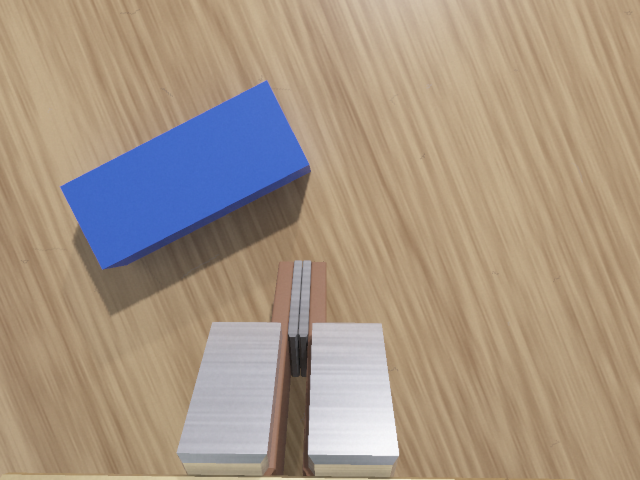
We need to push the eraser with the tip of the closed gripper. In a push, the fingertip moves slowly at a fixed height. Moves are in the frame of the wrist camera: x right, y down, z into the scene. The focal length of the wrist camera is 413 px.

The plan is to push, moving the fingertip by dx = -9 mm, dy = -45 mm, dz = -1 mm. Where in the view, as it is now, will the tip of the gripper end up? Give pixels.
(268, 112)

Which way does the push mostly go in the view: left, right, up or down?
up

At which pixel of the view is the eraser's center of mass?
(192, 178)

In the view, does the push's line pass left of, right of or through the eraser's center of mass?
Right of it

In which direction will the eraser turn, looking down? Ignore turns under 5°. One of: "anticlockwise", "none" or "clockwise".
anticlockwise

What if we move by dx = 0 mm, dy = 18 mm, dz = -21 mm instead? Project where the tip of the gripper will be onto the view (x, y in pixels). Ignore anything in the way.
(299, 375)
